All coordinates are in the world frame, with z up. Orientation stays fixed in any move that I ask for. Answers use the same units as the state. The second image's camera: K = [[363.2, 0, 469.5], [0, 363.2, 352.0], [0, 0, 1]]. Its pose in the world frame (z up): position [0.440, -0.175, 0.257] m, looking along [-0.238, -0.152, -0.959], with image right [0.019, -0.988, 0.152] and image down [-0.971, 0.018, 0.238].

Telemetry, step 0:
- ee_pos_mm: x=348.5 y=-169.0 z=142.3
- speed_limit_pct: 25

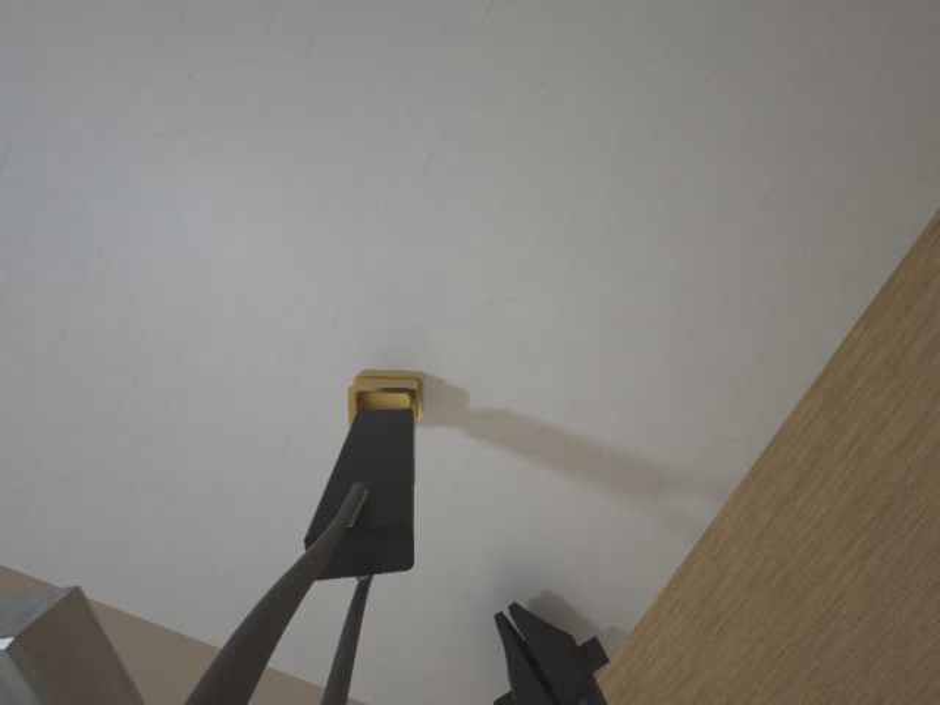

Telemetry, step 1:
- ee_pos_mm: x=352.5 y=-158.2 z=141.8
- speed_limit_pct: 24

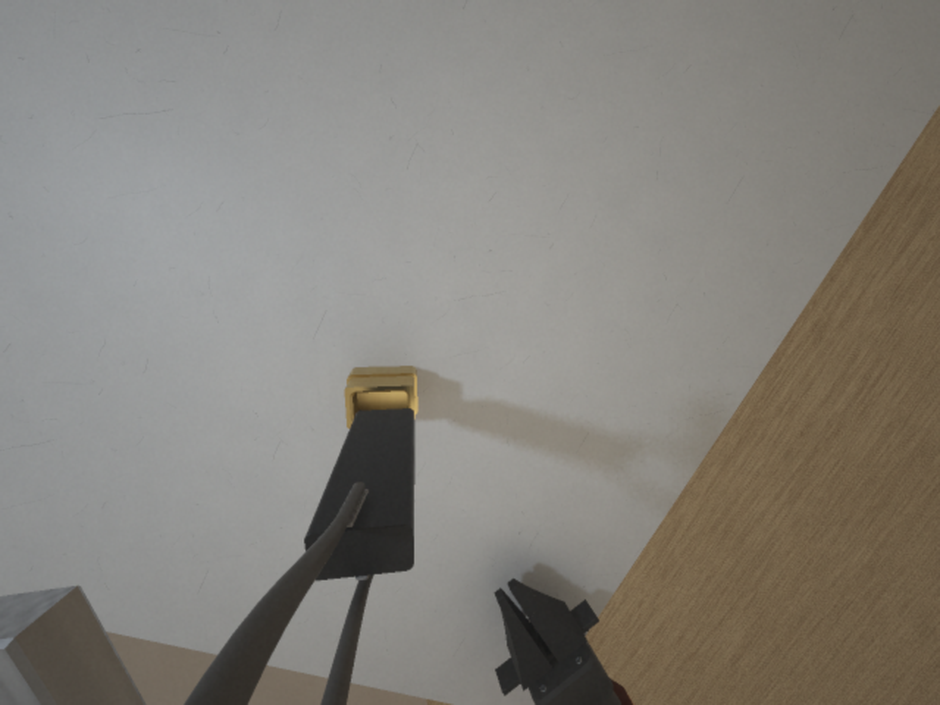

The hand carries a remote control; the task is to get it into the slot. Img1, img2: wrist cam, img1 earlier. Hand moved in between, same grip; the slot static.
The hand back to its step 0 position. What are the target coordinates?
x=348.5 y=-169.0 z=142.3

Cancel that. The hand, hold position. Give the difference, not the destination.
x=0.0 y=0.0 z=0.0
